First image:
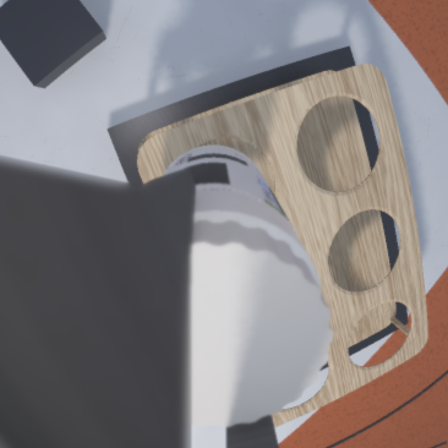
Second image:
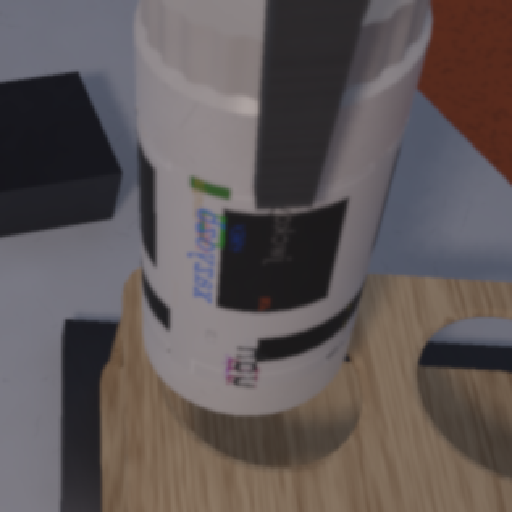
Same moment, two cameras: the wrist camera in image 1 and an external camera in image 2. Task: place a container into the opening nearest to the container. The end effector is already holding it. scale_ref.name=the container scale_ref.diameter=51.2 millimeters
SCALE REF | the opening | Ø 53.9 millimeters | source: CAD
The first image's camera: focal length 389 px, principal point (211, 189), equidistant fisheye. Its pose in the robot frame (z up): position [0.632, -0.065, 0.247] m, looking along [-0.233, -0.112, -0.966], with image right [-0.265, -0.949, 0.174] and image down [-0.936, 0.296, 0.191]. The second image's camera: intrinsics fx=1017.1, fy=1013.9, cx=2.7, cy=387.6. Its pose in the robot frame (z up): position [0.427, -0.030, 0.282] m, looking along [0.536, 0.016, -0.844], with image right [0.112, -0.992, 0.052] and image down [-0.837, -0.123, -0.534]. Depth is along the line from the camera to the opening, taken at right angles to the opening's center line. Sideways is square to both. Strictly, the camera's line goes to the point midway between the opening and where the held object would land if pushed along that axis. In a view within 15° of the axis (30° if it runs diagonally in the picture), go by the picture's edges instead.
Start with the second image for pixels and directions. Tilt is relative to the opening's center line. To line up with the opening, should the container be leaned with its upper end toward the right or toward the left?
Its upper end should be leaned toward the right.
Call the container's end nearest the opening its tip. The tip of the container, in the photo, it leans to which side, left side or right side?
right
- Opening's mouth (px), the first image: (226, 190)
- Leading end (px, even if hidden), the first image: (213, 198)
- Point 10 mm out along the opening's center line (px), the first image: (230, 194)
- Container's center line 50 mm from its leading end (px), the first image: (213, 238)
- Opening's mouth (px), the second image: (263, 378)
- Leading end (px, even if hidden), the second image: (243, 334)
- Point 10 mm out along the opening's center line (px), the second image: (274, 357)
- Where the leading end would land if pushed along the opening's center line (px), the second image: (229, 367)
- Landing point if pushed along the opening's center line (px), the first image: (207, 192)
